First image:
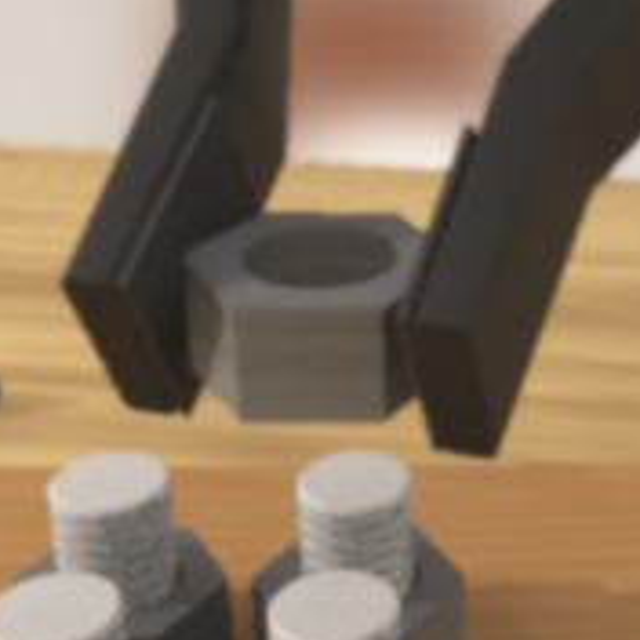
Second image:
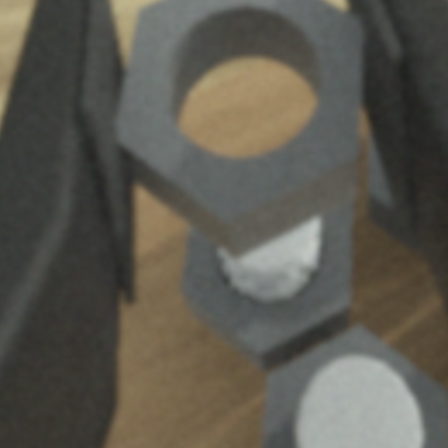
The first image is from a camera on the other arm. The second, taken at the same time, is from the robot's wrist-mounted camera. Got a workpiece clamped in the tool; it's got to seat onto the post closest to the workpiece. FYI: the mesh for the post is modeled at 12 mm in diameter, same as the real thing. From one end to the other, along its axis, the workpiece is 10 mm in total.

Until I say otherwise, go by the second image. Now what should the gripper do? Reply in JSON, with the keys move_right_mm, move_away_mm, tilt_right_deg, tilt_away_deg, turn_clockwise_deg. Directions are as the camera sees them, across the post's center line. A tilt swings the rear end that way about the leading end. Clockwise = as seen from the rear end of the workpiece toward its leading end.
{"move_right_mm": 0.0, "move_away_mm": 0.1, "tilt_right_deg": 0, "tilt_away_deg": 0, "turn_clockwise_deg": 0}
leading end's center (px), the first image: (325, 368)
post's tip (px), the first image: (334, 605)
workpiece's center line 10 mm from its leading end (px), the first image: (321, 258)
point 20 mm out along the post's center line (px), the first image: (326, 408)
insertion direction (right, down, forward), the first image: [-0.04, 0.92, 0.39]
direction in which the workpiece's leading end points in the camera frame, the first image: [-0.04, 0.92, 0.39]
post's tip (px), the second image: (263, 211)
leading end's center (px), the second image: (250, 126)
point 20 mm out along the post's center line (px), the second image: (252, 140)
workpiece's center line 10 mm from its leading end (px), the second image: (242, 78)
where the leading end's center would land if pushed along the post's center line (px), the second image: (263, 212)
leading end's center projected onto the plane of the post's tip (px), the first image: (335, 604)
